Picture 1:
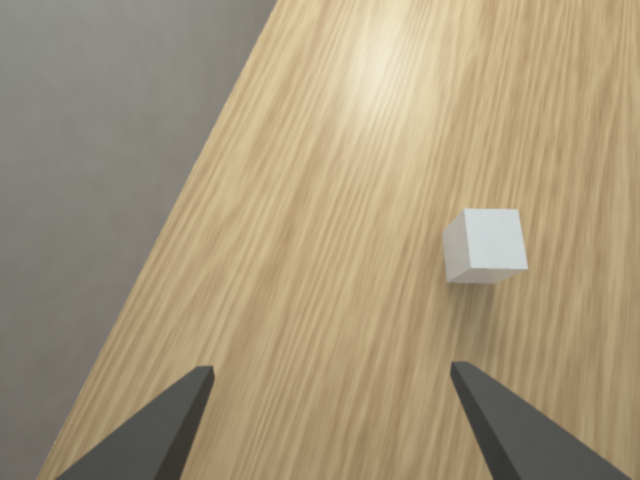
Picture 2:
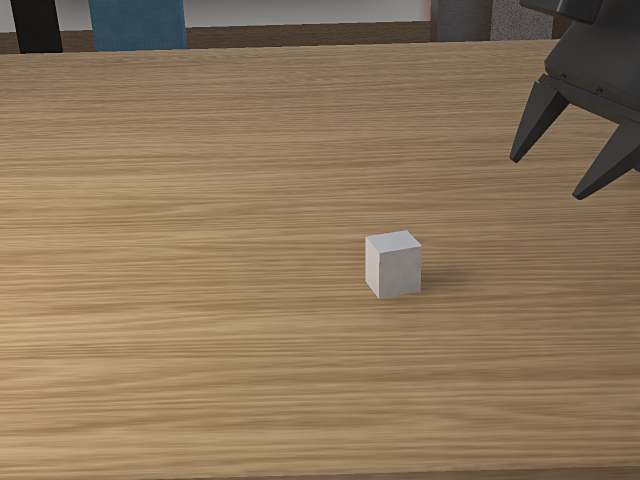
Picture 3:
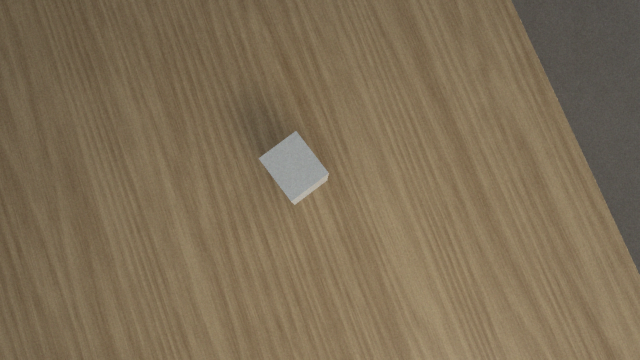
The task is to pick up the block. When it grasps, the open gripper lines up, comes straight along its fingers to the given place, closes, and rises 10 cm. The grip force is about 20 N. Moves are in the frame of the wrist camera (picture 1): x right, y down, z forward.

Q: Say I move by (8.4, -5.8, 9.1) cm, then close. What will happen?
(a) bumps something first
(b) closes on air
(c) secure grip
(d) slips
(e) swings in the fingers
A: b

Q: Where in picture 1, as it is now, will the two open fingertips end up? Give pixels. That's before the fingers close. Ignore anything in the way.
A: (425, 196) and (542, 193)
